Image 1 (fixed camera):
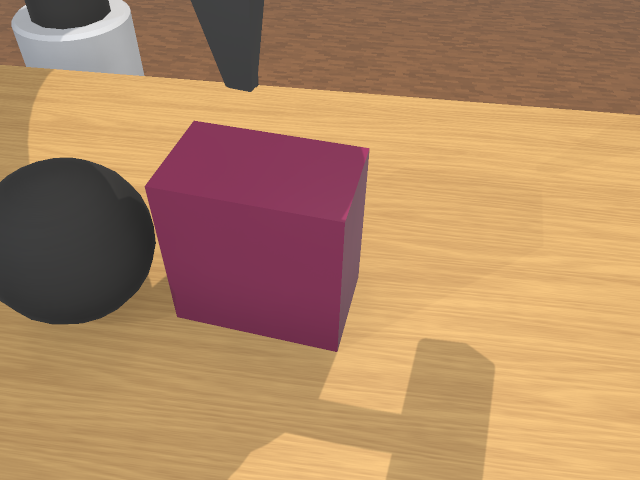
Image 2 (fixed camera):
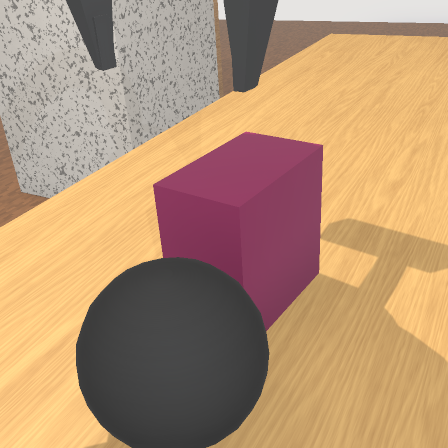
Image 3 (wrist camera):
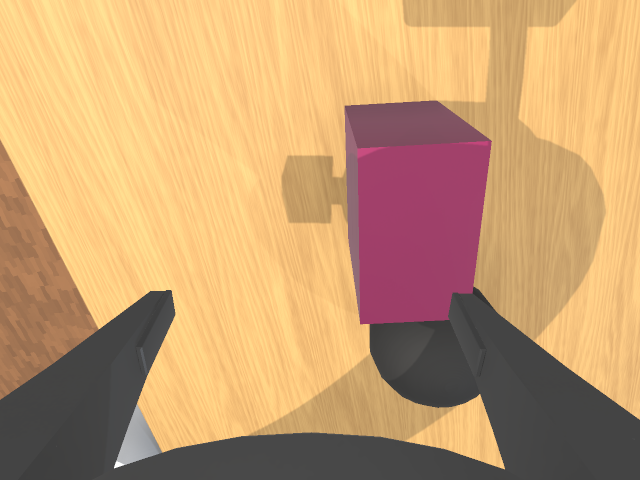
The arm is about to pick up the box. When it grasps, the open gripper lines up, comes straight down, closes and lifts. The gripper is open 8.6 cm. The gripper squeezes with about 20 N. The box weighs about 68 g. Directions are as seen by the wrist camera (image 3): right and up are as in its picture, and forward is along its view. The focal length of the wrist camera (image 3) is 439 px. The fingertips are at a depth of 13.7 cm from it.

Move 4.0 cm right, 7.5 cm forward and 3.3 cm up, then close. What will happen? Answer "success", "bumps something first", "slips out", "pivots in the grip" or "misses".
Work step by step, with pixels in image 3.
Open fingertips: (308, 211) and (486, 213)
Their height above the table: 3.3 cm
Way in: clear.
The fingers overlap it by 4.5 cm from their tips.
Width at the pads: 4.6 cm
Once gripped, the pads press on it head-on.
Weight: about 68 g
Center of mass: (401, 203), 0.7 cm horizontally from the middle of where it's gripped
The pads can hold that.
Answer: success
